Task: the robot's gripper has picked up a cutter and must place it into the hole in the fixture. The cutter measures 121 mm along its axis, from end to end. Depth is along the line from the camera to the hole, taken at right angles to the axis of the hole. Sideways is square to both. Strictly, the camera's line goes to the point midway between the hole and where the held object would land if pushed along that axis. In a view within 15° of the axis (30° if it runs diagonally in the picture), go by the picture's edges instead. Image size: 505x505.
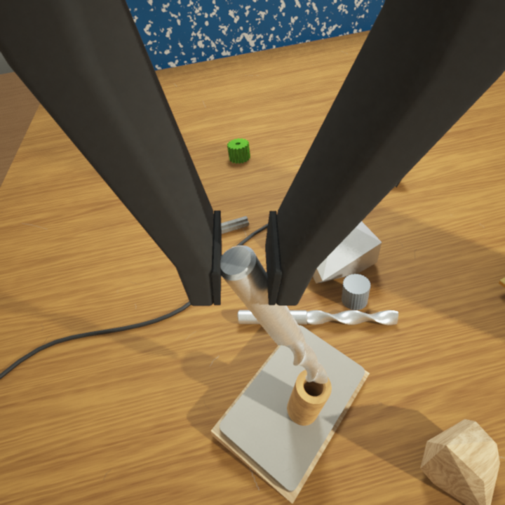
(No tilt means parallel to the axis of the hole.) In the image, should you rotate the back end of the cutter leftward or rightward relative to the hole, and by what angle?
Rightward, 15°
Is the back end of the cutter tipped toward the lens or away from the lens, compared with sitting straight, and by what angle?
Toward the lens, 16°
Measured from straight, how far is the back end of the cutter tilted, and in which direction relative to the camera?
16°, toward the camera
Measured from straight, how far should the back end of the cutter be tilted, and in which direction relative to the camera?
16°, away from the camera
